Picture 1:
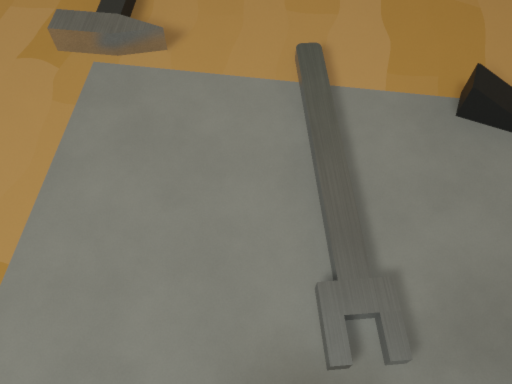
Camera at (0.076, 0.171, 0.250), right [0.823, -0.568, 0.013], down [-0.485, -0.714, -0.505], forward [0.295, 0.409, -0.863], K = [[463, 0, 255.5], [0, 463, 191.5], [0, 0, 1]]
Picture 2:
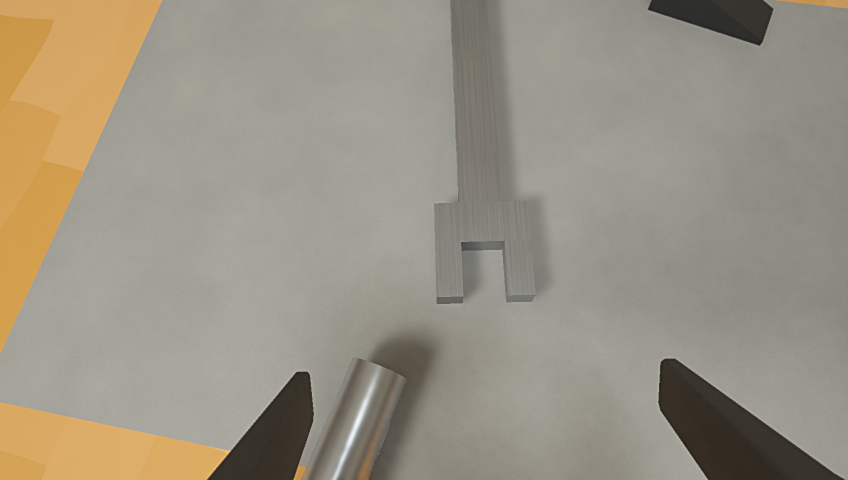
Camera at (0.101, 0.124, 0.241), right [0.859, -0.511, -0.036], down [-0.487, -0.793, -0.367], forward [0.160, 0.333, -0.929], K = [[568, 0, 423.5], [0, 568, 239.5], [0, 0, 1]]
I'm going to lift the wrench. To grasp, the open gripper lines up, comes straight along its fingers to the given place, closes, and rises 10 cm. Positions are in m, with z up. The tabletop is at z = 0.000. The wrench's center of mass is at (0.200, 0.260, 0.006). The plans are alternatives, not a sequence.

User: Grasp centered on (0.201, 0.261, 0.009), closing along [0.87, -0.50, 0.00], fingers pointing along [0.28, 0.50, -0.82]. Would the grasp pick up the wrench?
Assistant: Yes.

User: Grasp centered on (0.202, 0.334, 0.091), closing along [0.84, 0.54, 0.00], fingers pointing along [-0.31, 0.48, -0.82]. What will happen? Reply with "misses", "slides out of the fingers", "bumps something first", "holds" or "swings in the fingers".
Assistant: misses

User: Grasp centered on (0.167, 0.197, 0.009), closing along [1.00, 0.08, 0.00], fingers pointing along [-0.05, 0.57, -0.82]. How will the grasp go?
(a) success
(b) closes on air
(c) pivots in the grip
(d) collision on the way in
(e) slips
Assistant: e
